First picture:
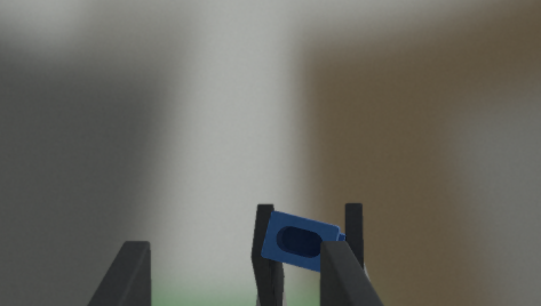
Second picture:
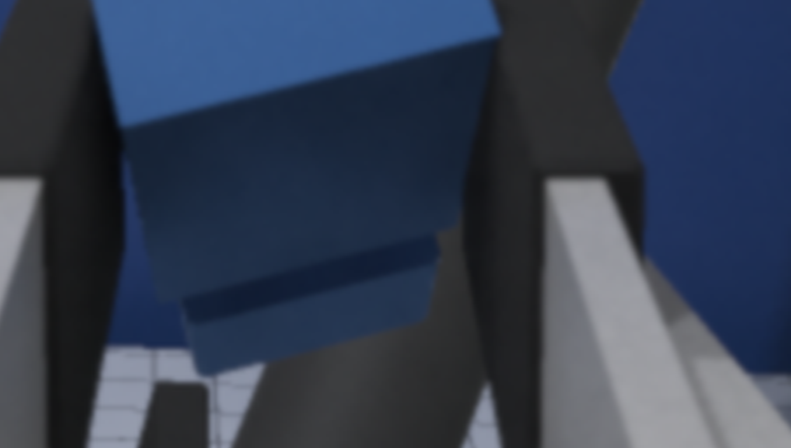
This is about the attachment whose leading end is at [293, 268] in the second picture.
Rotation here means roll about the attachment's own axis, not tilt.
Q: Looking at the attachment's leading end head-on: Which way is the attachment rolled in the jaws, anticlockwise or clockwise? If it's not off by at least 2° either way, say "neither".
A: Clockwise
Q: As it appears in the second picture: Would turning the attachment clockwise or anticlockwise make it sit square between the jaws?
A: Clockwise
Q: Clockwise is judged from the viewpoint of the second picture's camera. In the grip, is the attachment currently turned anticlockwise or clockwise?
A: Anticlockwise
